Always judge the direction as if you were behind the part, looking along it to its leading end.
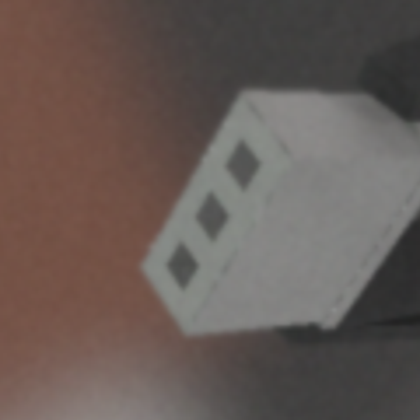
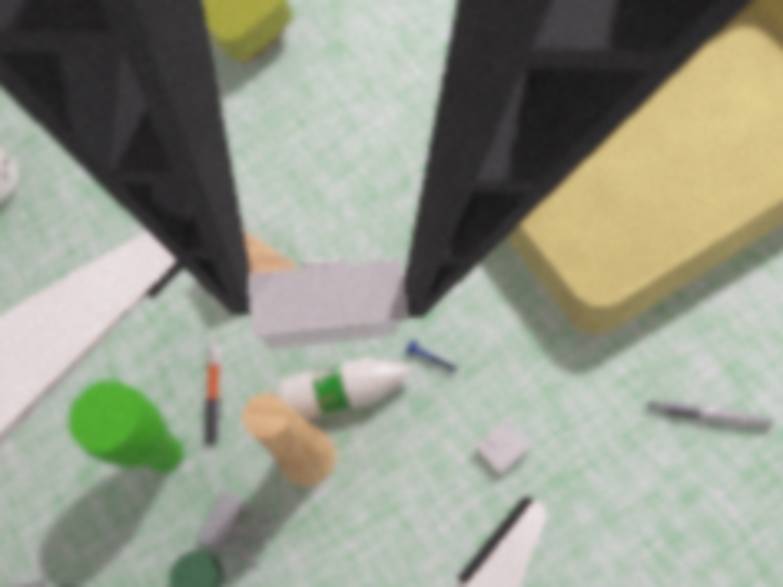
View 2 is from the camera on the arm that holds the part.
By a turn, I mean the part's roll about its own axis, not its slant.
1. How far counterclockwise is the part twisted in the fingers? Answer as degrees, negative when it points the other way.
7
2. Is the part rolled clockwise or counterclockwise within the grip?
counterclockwise
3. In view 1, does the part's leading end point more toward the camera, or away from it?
toward
